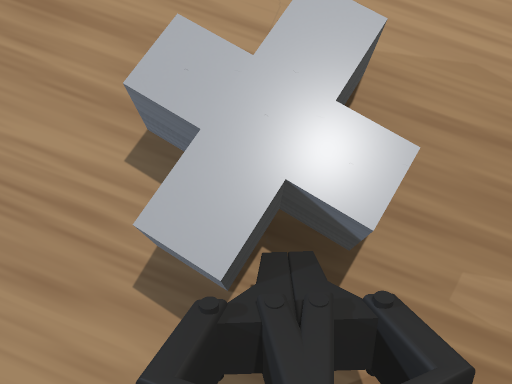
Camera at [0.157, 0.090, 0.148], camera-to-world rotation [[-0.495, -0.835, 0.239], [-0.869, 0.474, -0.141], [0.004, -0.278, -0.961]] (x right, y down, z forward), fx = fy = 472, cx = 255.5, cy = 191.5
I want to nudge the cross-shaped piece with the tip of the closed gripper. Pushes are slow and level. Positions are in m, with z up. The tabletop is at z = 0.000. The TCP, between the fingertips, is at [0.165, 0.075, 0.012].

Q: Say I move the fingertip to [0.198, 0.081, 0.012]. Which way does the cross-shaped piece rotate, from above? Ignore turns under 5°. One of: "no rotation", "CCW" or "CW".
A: CW

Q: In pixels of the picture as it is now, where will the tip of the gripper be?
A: [212, 188]

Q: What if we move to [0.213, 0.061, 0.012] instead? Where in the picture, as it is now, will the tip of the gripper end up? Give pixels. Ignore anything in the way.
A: [248, 117]

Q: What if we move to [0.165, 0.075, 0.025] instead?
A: [290, 270]

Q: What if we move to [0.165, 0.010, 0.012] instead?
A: [469, 169]

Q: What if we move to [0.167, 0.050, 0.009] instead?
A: [354, 227]
